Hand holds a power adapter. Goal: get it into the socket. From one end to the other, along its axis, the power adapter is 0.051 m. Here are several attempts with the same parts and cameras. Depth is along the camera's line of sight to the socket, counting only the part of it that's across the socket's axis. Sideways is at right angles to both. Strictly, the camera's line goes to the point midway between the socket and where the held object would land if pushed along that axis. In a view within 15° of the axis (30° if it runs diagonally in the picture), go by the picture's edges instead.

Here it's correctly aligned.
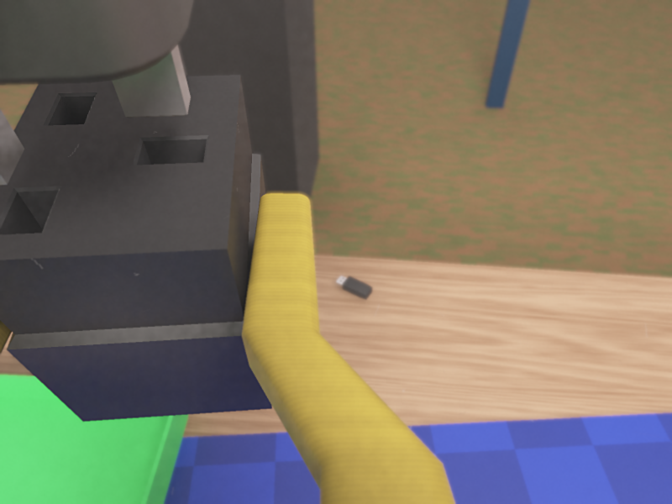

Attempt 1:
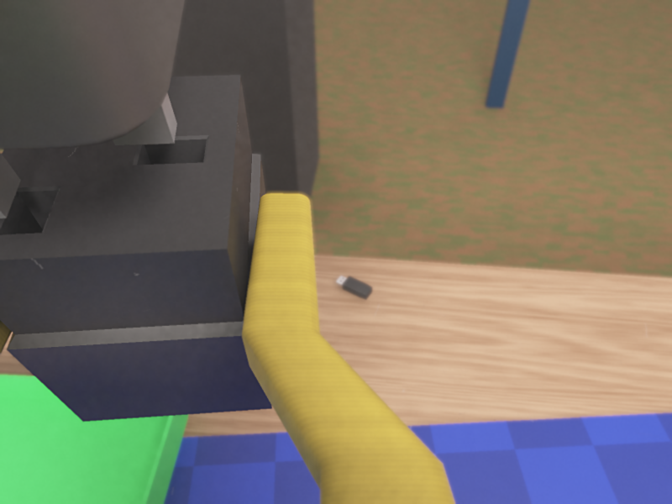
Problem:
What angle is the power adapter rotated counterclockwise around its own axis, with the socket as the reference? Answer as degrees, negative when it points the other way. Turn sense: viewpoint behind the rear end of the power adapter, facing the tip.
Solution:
0
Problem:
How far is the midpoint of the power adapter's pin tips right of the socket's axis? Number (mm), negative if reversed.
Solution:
-2.5
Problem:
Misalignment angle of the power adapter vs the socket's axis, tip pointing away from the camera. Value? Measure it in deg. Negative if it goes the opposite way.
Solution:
4
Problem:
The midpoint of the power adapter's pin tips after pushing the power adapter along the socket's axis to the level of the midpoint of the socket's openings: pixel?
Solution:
(99, 152)
